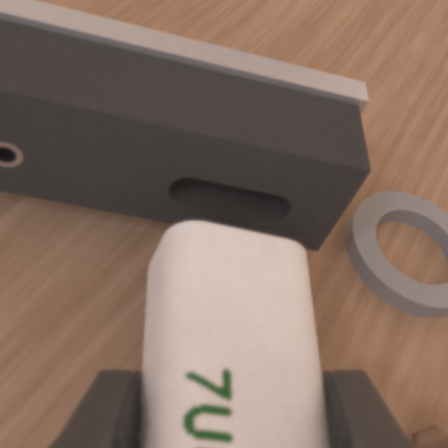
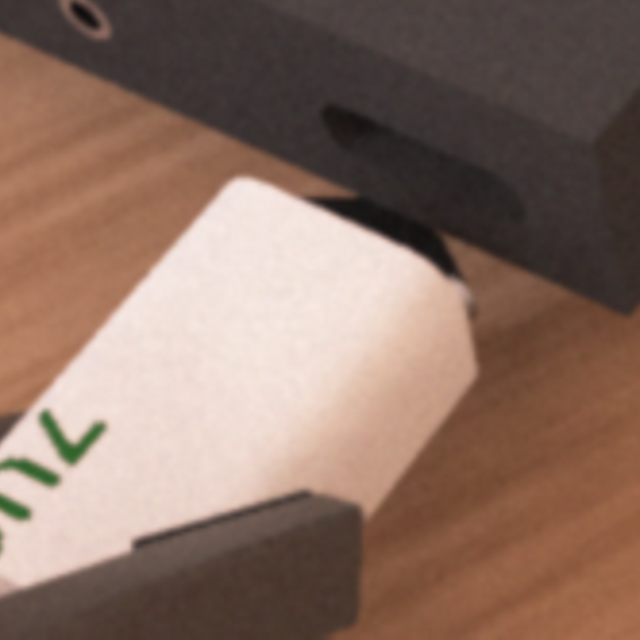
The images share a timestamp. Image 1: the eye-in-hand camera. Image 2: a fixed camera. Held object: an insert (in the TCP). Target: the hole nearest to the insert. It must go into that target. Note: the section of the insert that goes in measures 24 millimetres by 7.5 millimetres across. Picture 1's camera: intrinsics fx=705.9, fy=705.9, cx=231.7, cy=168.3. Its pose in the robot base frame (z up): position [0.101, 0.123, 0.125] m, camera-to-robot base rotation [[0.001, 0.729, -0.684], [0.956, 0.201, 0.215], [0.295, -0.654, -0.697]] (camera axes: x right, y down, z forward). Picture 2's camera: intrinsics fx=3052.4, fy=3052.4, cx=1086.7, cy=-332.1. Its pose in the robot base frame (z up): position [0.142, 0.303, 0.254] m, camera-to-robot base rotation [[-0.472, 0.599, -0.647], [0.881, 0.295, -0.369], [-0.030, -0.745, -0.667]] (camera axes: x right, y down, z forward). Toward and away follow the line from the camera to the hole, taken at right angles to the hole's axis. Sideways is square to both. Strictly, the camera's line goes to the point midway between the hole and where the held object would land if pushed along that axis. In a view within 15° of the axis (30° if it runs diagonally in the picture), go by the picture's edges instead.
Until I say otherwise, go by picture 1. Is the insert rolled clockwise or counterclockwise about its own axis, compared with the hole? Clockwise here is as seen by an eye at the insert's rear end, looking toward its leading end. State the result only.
Clockwise
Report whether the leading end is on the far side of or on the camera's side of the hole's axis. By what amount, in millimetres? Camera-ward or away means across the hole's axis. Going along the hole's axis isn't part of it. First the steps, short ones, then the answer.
Picture 1: leading end at (225, 229), hole at (230, 199)
Picture 2: leading end at (400, 223), hole at (422, 164)
Let g be the gap along the axis, d the offset away from picture 1's camera, and s the offset to the right in picture 1
s ≈ -0.9 mm
In picture 1 it looks 5.7 mm out along the axis: 0.76 g + 0.65 d = 5.7
In picture 2 it looks 2.0 mm across the axis (right is positive): 0.77 d + 0.64 s = 2.0
Solving: g = 4.6 mm, d = 3.3 mm
Final answer: Far side, 3.3 mm
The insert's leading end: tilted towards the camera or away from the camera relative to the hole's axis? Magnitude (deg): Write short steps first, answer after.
Leading end at (225, 229)
30 mm back along its center line: (230, 376)
If it were straight, that would be at (224, 375)
The difference has a component of 0.6 px away from the camera
At about 2.9 px/mm, that's 0.6 / 2.9 = 0.2 mm
Its rear end leans asin(0.2 / 30) = 0° that way
Final answer: 0 degrees
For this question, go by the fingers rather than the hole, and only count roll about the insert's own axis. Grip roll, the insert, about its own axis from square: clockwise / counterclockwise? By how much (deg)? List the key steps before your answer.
Across its leading end, its midline runs from (199, 224) to (251, 235)
Square in the fingers, that would run from (198, 230) to (253, 229)
So it's rolled about 21° clockwise
Final answer: Clockwise, 21 degrees
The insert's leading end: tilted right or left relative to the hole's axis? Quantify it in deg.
Left, 2 degrees
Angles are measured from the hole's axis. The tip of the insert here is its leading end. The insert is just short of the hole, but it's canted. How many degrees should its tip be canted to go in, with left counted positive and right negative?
-2°
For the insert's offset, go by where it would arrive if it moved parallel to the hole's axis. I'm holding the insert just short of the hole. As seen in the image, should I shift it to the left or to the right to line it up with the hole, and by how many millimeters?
To the right, 0.9 mm
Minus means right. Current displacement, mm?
0.9 mm
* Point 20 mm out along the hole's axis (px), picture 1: (230, 287)
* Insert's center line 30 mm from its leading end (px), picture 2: (199, 468)
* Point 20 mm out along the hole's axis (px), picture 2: (288, 319)
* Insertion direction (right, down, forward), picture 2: [0.47, -0.60, 0.65]
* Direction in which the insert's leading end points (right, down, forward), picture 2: [0.44, -0.61, 0.66]
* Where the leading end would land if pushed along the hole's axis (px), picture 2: (429, 188)
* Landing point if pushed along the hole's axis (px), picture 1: (225, 211)
